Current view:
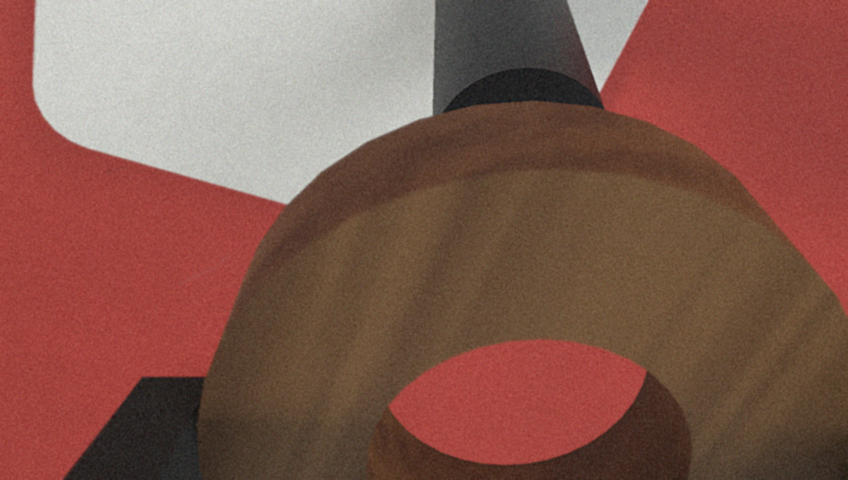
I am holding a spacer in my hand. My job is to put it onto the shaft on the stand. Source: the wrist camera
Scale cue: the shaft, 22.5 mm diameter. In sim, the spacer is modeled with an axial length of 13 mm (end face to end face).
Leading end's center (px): (511, 365)
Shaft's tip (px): (521, 151)
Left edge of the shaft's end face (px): (432, 163)
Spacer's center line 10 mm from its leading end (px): (524, 445)
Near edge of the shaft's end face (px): (512, 68)
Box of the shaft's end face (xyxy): [431, 67, 611, 223]
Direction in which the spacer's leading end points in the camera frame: [0.00, -0.49, 0.87]
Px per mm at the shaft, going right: 8.1
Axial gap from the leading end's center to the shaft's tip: 35.3 mm
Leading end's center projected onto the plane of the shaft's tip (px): (492, 159)
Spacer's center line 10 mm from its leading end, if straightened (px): (520, 457)

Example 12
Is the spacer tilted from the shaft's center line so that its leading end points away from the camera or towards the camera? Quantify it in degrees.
Away, 8 degrees

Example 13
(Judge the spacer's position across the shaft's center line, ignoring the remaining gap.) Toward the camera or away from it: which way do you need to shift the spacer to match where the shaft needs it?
Toward

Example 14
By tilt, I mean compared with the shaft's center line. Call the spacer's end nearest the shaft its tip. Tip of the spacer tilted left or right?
Left
